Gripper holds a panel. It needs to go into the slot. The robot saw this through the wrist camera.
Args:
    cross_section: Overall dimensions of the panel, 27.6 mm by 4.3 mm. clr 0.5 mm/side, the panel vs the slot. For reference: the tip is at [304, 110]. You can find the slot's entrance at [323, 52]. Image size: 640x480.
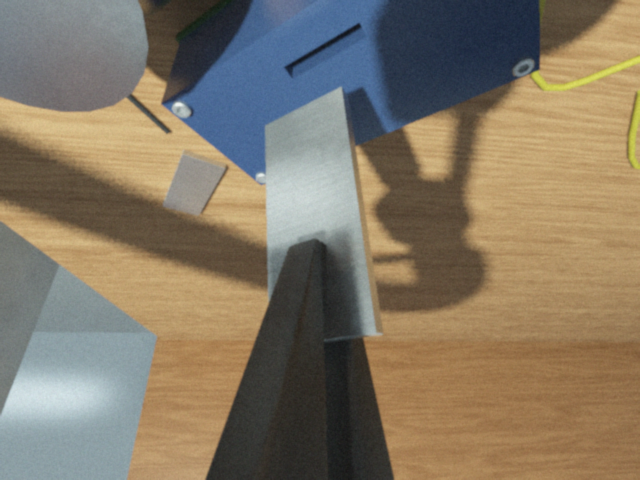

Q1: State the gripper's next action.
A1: Swing the panel's back end 3° to the left and 6° toward the viewer, pivoting on its tip. Shift the panel 6.4 mm to the right and 3.8 mm toward the viewer. Then push it straight in.
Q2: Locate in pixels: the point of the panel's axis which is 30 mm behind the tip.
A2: [311, 195]
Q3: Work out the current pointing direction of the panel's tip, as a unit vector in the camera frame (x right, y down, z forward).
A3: [-0.08, -0.92, 0.39]
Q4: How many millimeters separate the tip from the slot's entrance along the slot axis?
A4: 23.3 mm
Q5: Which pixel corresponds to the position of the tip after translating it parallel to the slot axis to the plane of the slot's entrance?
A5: [304, 63]
